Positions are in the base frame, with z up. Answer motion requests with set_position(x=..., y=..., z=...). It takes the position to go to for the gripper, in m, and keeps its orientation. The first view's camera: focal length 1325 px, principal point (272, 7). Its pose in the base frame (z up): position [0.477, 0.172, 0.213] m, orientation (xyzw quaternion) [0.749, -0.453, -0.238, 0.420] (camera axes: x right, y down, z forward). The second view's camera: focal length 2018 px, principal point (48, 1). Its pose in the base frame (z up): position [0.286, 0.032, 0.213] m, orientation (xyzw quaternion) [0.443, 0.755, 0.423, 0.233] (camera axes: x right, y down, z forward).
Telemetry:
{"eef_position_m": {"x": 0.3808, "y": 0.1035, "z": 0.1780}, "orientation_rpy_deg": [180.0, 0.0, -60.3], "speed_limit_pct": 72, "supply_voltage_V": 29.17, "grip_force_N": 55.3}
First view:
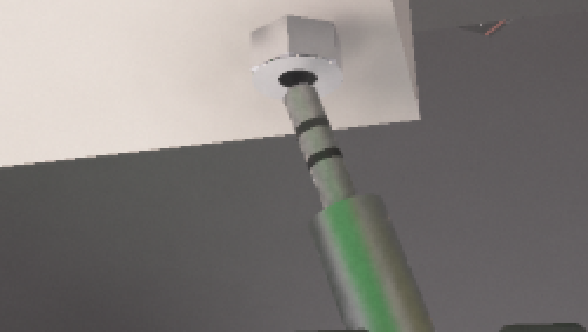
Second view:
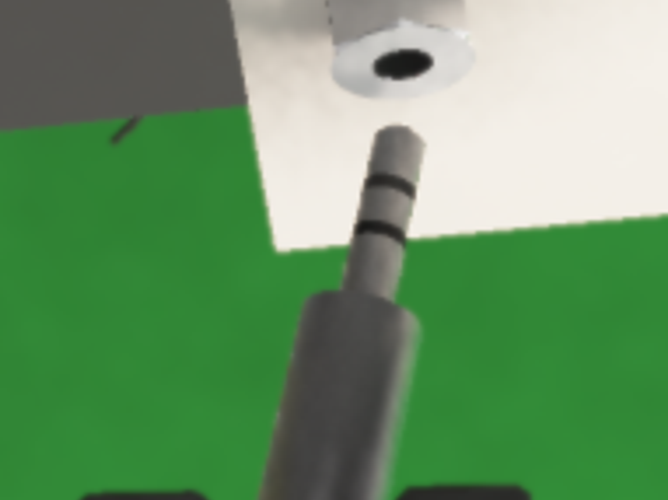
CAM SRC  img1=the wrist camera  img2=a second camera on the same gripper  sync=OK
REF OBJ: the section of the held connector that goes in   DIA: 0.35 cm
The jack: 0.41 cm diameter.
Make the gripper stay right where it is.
set_position(x=0.3808, y=0.1035, z=0.1780)
